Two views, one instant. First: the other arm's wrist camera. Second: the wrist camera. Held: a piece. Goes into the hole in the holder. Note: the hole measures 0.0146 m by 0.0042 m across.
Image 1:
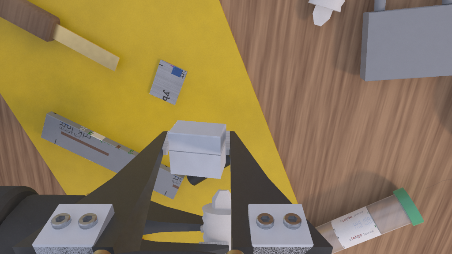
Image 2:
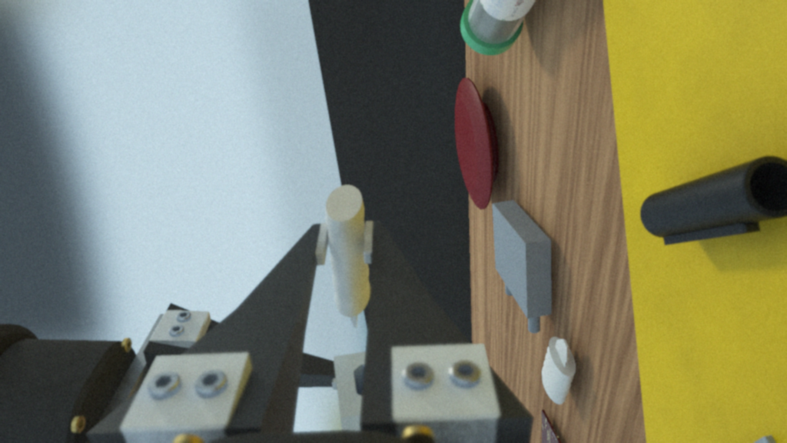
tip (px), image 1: (223, 190)
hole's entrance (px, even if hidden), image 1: (199, 168)
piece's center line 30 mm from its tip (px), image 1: (222, 231)
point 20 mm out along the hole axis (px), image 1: (200, 197)
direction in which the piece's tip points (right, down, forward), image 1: [0.01, -0.90, -0.44]
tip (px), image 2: (355, 322)
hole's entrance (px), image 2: (361, 381)
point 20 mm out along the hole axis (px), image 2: (356, 334)
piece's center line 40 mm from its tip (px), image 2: (345, 218)
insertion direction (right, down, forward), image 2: [0.03, 0.86, 0.51]
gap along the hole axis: 13 mm
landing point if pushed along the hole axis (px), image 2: (358, 352)
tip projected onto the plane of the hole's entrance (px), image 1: (223, 169)
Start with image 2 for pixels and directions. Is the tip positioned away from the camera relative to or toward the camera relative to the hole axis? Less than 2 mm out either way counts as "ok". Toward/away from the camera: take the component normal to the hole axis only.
away
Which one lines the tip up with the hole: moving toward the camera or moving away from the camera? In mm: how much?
toward, 13 mm
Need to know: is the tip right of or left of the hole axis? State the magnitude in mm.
0 mm
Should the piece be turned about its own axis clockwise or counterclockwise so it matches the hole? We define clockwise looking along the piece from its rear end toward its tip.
counterclockwise
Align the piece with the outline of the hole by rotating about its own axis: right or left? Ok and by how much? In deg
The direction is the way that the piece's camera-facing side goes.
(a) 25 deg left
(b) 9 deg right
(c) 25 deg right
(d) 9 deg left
b
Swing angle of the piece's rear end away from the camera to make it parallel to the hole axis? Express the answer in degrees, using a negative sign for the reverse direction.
0
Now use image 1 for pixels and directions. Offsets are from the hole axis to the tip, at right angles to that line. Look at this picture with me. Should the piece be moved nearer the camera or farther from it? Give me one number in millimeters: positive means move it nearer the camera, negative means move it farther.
-2 mm
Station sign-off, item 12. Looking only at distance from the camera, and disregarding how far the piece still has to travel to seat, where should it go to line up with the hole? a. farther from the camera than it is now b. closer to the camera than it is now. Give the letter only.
a
